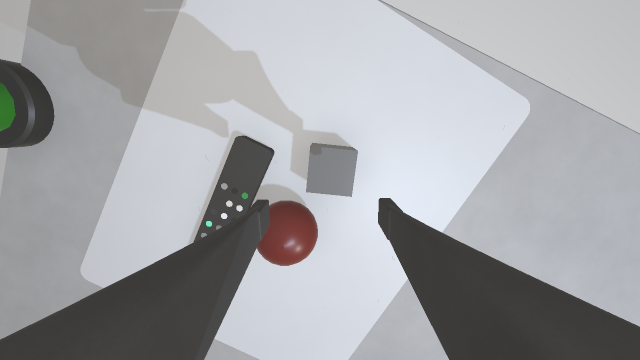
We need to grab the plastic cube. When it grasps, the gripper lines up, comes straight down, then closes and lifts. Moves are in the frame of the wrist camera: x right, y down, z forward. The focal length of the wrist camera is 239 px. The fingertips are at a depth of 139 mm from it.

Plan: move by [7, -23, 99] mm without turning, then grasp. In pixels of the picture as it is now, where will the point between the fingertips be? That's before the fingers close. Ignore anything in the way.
[329, 175]

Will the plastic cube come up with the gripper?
Yes
